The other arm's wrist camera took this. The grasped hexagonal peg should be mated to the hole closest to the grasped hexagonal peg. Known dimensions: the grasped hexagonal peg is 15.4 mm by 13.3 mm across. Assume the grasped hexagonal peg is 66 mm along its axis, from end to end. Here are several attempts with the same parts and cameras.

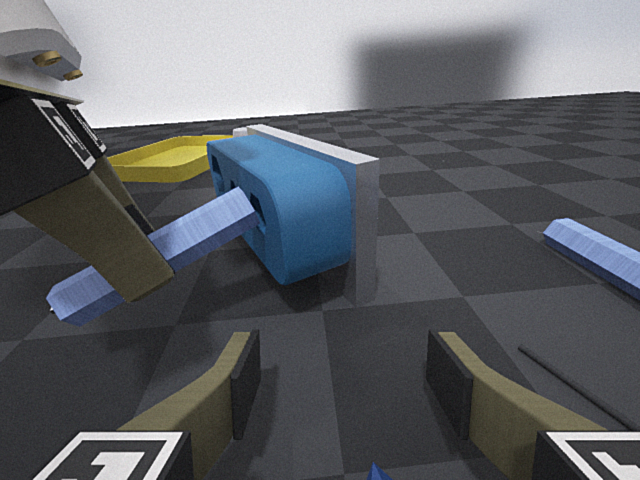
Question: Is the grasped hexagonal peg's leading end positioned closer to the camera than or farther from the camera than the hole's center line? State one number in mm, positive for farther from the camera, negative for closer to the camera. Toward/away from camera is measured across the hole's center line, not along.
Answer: -2
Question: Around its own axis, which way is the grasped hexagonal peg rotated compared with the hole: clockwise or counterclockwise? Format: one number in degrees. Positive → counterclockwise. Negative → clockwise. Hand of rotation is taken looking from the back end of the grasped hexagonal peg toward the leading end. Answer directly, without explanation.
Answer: 4
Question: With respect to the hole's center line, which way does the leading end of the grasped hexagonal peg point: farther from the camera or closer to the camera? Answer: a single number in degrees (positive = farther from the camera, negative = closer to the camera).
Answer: -10
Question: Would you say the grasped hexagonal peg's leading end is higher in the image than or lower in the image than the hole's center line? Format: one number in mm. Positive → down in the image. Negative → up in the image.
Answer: -4
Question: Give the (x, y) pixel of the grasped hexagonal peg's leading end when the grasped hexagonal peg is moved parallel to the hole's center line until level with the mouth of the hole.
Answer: (255,203)

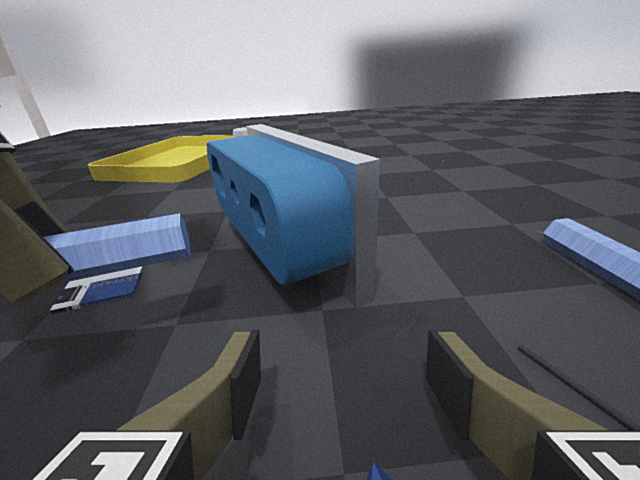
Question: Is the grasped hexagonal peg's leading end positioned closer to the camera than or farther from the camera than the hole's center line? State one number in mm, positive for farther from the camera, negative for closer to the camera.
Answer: 3
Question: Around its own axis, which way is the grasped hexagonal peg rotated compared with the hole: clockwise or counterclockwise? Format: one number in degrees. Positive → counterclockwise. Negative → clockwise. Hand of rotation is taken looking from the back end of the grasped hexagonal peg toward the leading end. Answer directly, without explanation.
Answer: -10
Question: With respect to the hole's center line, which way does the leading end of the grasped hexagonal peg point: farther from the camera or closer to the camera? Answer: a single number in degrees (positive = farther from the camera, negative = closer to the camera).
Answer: -10
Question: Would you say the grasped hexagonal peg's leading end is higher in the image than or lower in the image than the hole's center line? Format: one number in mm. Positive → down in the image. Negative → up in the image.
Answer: 1
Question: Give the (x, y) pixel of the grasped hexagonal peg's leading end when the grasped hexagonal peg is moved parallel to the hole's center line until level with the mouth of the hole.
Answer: (255,217)

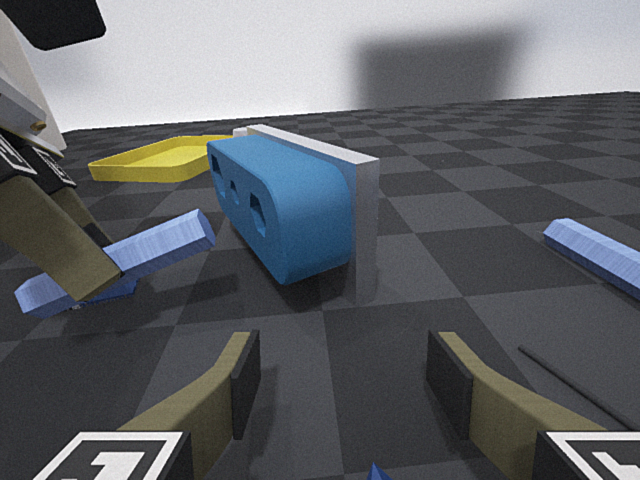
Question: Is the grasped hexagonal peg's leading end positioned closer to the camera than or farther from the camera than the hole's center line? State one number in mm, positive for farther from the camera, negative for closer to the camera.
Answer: 10
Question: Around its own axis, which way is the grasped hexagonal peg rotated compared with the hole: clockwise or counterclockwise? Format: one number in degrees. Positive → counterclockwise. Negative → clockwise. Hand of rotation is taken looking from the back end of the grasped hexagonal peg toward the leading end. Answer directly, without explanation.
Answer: 3
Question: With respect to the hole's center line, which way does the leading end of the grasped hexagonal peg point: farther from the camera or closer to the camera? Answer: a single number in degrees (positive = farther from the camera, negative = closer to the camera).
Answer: -19
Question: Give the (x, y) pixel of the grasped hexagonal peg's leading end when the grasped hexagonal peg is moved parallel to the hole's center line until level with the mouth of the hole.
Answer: (251,215)

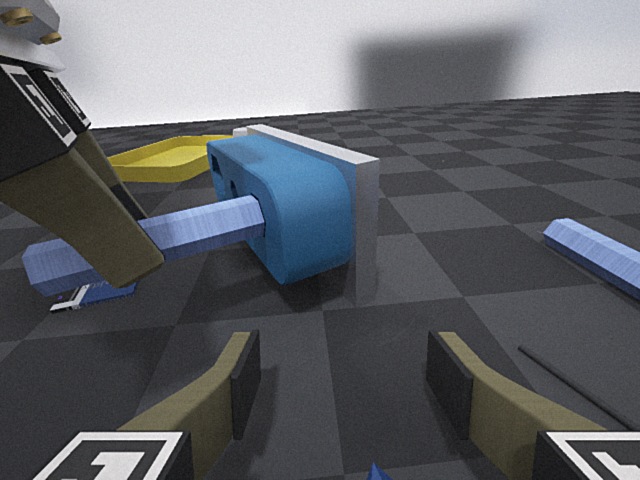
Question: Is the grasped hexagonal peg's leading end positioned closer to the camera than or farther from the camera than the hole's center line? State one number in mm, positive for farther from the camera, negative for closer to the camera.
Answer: 0
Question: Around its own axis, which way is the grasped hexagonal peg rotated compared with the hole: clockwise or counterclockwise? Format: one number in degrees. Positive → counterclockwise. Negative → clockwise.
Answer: 0
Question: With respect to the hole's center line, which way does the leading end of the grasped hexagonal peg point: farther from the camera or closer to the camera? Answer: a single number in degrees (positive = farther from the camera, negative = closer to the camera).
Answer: 0
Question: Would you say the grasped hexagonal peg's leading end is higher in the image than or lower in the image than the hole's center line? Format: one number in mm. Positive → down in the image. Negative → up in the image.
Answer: 0
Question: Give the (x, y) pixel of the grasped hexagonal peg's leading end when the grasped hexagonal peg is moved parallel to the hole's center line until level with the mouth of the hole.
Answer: (257,214)

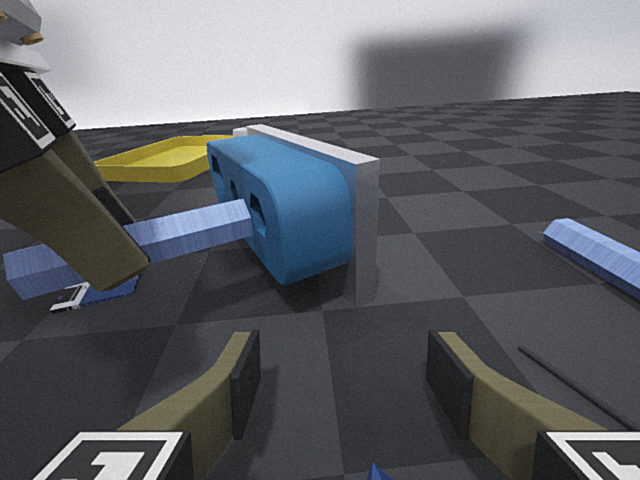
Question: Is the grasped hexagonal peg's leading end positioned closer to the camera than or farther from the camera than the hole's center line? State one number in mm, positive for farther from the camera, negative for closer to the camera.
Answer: 1
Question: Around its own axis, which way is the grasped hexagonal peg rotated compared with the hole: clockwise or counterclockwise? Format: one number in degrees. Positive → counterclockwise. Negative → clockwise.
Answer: 19
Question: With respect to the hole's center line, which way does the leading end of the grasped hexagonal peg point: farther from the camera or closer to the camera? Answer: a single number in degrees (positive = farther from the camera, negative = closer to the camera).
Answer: 0
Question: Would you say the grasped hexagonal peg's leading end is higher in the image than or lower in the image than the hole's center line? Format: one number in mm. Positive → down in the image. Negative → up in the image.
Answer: 0
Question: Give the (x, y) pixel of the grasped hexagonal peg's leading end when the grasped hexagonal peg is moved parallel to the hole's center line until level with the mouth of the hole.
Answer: (256,214)

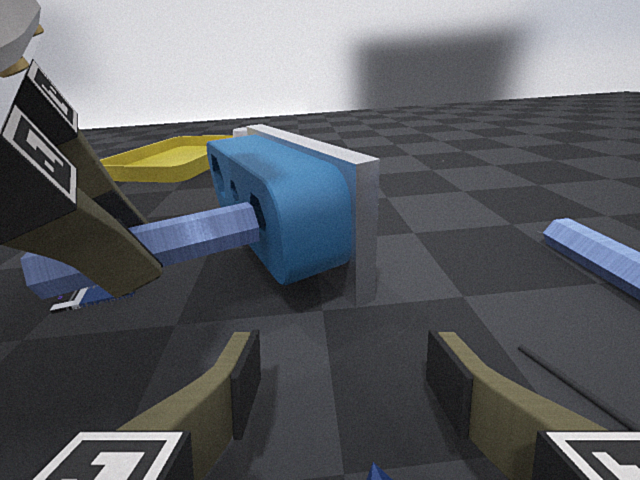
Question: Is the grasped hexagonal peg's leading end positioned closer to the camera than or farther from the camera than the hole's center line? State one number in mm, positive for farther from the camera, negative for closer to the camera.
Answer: 1
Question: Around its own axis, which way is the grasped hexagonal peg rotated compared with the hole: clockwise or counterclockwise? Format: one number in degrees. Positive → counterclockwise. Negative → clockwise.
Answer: 5
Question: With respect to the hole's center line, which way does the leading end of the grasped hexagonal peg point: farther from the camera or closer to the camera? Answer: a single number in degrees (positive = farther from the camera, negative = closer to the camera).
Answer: -2
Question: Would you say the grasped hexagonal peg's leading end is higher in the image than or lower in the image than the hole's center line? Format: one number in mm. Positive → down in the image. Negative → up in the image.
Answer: 2
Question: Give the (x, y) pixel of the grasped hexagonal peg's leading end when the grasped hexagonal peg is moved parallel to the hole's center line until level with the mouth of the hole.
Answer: (258,220)

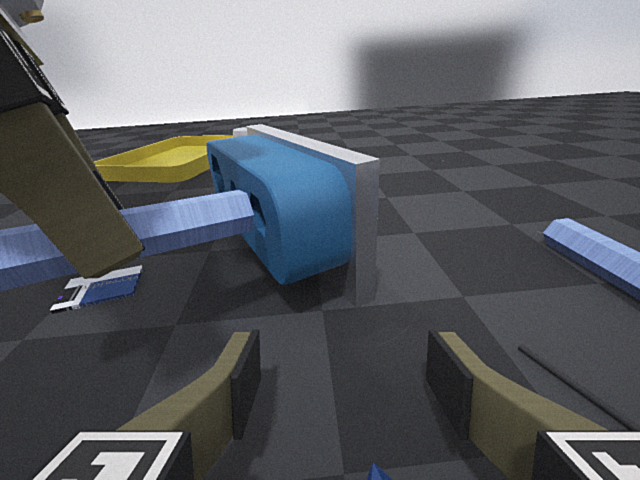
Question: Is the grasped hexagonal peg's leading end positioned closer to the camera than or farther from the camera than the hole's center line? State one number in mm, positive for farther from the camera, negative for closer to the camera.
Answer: -4
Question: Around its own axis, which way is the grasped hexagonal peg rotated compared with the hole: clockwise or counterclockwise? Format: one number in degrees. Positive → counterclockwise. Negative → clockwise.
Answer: 6
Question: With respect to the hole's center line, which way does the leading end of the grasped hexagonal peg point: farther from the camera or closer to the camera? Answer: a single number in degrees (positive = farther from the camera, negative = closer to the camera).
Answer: 5
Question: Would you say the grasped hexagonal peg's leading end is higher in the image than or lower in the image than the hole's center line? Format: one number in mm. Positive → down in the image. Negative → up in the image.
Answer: -3
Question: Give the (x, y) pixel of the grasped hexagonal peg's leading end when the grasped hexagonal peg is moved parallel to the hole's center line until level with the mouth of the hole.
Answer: (258,207)

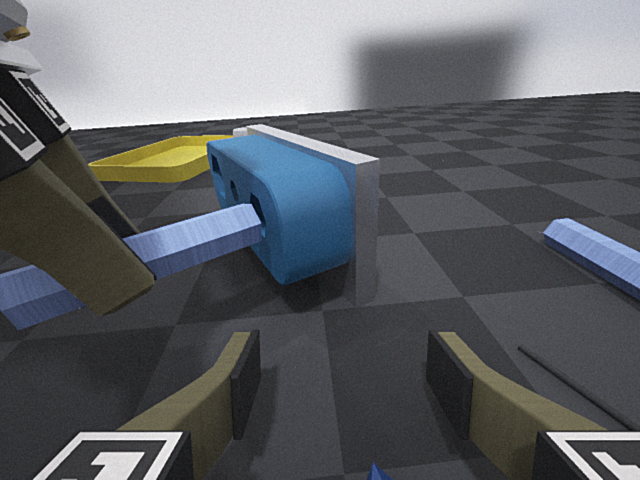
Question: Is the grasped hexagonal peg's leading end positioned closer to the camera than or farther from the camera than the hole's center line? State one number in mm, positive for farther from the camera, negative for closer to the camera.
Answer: -5
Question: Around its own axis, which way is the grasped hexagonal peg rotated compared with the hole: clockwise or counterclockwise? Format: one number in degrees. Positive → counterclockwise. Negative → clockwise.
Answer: 15
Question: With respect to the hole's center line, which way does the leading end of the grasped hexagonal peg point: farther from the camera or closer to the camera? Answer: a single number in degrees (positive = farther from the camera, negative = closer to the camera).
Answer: 7
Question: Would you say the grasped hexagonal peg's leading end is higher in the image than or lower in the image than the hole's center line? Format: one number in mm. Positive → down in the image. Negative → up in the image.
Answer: 2
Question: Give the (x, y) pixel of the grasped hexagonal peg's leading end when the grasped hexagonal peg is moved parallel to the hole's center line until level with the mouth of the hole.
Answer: (262,219)
